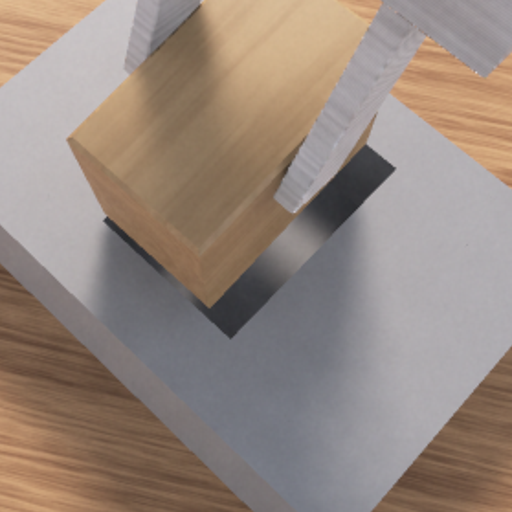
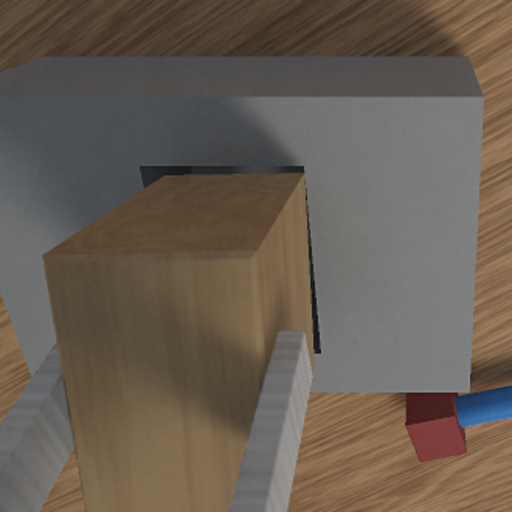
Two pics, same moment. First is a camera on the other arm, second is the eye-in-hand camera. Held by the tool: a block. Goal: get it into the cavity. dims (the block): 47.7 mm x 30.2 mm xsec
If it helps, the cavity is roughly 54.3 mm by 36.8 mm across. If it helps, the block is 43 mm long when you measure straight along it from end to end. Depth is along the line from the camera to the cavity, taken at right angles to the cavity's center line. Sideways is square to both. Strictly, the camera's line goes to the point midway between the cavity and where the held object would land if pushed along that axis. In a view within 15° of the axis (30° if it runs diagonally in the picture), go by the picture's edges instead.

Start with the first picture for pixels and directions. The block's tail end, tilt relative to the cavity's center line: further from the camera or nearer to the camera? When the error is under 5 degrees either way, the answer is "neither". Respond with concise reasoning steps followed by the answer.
Leading end at (234, 179)
30 mm back along its center line: (232, 122)
If it were straight, that would be at (257, 107)
The difference has a component of 20.4 px nearer to the camera
At about 4.94 px/mm, that's 20.4 / 4.94 = 4.1 mm
Its tail end leans asin(4.1 / 30) = 8° that way, so its leading end points further from the camera
=> Nearer
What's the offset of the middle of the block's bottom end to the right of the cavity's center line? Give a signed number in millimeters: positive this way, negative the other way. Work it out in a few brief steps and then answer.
Leading end at (234, 179), cavity at (251, 194)
Gap along the axis ≈ 5.7 mm
Pushed straight in, it lands at (230, 190)
Its miss has a component of 20.9 px to the left
Scale that way ≈ 4.65 px/mm
Offset = 20.9 / 4.65 = 4.5 mm
=> -4.5
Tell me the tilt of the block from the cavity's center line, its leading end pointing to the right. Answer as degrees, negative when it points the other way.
6
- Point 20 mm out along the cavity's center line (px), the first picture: (267, 152)
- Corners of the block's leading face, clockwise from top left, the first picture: (257, 64), (360, 144), (209, 303), (110, 214)
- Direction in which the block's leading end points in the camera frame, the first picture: [0.14, 0.26, 0.95]
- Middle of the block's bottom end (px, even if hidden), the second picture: (244, 272)
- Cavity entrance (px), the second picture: (237, 267)
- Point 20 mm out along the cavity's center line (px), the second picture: (206, 325)
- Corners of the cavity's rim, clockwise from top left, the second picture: (139, 165), (304, 165), (321, 353), (180, 353)
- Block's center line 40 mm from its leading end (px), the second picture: (172, 390)
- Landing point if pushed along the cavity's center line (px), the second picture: (251, 258)
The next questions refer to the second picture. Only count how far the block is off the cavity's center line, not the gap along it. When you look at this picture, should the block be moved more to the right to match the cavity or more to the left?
left
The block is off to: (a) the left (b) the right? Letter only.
b
